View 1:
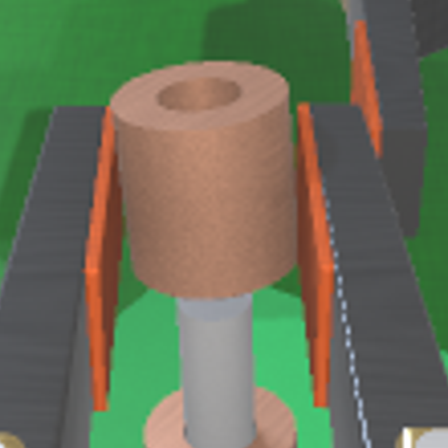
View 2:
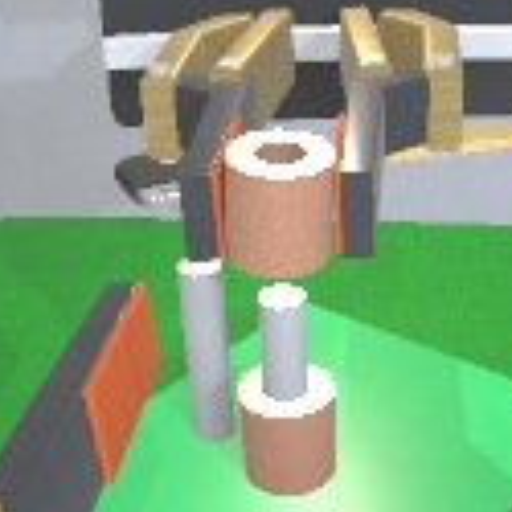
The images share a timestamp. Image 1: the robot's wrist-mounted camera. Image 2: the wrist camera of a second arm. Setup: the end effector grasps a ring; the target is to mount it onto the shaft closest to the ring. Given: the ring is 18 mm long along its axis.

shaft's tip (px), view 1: (214, 298)
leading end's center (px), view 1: (216, 257)
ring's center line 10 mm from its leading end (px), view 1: (207, 171)
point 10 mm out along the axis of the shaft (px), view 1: (210, 221)
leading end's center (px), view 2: (278, 251)
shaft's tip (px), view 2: (281, 296)
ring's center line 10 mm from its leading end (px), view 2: (279, 199)
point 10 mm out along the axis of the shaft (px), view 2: (279, 243)
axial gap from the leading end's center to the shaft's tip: 7 mm
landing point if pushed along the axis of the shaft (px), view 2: (280, 289)
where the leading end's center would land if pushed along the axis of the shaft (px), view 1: (218, 312)
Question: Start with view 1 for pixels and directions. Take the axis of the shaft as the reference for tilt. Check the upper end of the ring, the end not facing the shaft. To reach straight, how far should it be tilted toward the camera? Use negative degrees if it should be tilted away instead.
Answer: 5°
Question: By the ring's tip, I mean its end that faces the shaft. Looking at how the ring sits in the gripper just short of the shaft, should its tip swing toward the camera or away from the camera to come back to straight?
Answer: Its tip should swing 5° away from the camera.
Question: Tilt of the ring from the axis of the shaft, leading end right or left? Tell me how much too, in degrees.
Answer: 3 degrees right
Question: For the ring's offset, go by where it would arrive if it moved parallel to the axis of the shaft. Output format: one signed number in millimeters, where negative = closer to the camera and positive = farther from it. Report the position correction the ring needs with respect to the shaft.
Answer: 3
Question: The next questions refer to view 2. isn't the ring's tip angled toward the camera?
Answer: no
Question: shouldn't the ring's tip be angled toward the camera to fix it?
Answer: yes
